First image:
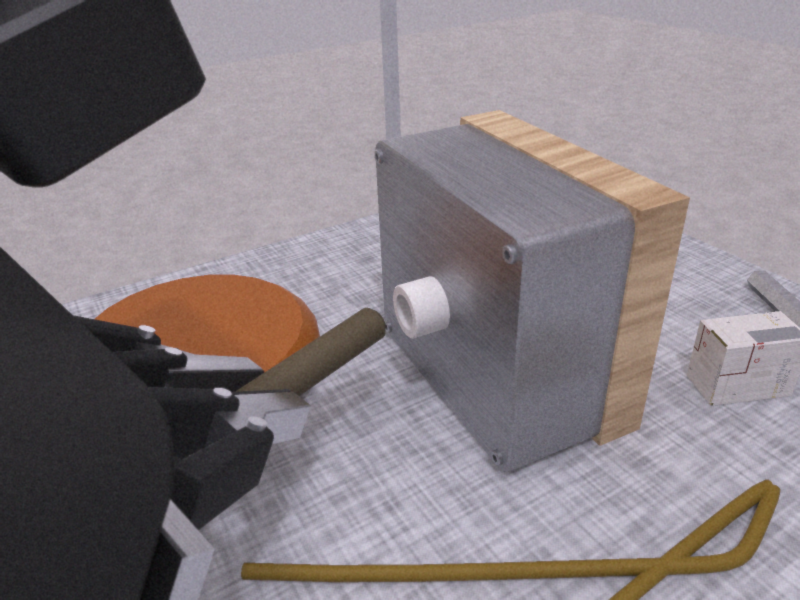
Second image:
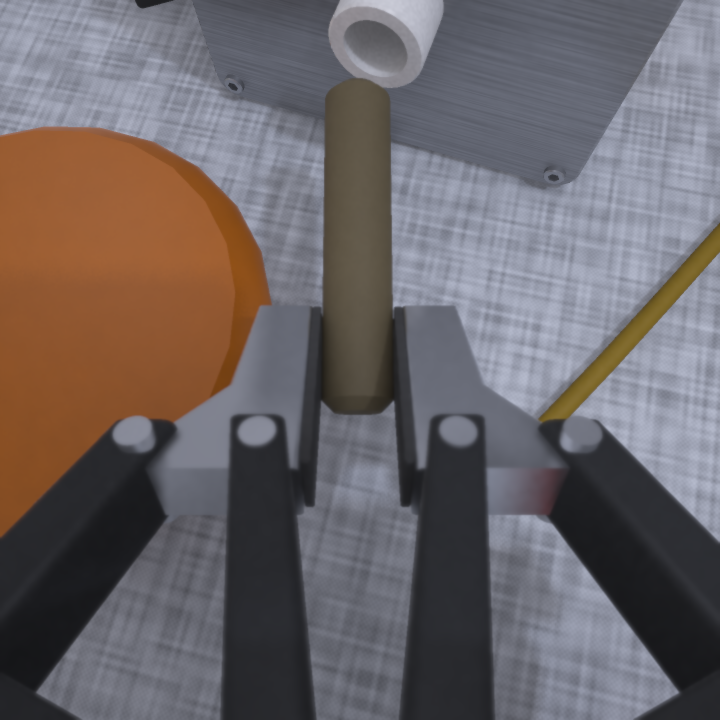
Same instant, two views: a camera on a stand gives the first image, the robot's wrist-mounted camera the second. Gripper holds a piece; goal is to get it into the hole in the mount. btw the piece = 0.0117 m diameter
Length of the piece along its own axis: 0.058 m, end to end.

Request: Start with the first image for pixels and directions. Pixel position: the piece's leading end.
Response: x=377, y=320
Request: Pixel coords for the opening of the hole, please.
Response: x=404, y=312
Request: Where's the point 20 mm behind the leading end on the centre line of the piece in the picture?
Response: x=331, y=351
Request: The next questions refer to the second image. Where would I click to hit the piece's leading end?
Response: x=357, y=92
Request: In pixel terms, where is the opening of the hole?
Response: x=375, y=50
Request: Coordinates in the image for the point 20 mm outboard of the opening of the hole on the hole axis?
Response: x=338, y=137
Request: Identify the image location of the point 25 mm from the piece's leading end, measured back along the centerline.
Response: x=357, y=222
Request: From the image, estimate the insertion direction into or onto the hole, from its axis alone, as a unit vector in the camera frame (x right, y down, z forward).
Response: [0.33, -0.91, 0.26]
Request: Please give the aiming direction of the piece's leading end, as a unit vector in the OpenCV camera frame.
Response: [0.00, -0.98, 0.20]
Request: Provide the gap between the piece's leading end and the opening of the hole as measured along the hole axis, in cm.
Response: 0.99
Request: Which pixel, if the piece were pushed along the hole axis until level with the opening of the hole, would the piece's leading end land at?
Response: x=375, y=49
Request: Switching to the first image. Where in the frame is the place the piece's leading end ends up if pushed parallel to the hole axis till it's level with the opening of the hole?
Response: x=404, y=312
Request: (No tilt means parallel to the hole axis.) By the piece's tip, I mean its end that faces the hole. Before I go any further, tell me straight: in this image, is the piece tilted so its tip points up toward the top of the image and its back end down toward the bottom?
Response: Yes
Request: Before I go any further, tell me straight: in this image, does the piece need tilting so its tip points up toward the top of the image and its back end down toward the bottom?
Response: No
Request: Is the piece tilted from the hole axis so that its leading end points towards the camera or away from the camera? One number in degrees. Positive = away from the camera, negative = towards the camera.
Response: +12.9
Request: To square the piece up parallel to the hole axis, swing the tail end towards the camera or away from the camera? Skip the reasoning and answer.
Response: away
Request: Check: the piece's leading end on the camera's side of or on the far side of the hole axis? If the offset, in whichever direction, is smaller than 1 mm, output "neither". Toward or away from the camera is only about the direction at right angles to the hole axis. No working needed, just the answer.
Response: neither
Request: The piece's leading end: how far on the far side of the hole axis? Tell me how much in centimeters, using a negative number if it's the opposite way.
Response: -0.01
